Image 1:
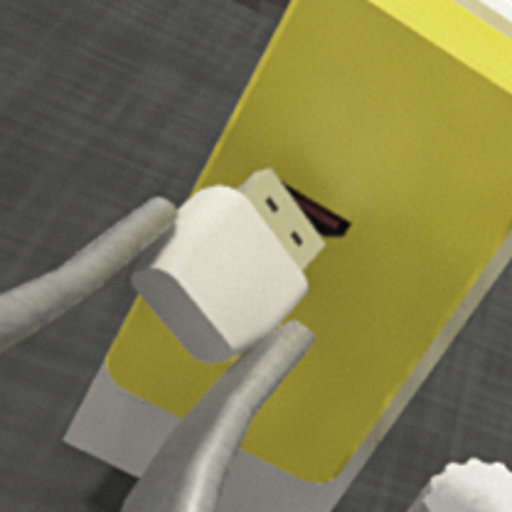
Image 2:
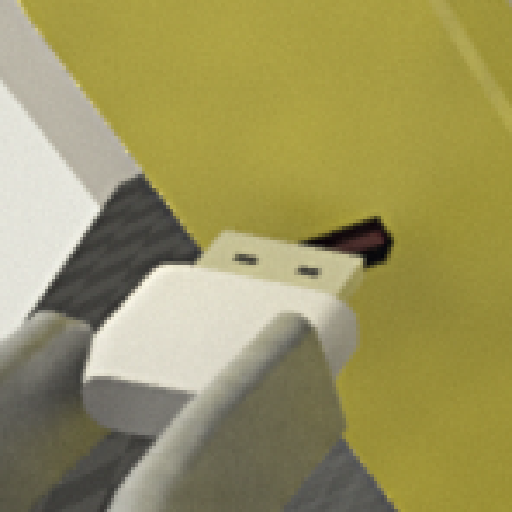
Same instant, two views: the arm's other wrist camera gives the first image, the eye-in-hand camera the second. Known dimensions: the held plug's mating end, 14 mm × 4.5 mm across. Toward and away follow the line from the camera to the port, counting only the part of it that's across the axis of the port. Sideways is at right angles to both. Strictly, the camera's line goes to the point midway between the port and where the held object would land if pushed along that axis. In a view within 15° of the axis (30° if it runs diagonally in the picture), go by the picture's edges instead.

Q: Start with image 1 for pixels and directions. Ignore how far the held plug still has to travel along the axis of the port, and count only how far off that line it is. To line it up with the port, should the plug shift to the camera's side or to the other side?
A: the other side

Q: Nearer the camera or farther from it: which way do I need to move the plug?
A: Farther from it.

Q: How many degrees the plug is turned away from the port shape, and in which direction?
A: 35° clockwise

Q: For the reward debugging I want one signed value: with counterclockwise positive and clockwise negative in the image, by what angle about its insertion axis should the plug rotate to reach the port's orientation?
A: 35°

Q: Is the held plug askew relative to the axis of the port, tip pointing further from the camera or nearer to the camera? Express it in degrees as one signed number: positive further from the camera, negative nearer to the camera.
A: -5

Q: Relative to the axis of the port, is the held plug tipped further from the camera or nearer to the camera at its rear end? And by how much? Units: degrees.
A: Further, 5 degrees

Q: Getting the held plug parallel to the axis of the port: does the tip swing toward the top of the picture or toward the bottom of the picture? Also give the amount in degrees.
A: Down, 1 degree
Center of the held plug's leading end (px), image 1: (287, 209)
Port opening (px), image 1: (300, 208)
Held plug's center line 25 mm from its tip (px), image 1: (188, 311)
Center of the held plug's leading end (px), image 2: (296, 260)
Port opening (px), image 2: (334, 255)
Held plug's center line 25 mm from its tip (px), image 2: (180, 407)
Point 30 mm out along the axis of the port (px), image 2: (182, 409)
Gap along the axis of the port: 4.4 mm
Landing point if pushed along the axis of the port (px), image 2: (316, 240)
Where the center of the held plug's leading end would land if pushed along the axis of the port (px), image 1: (301, 195)
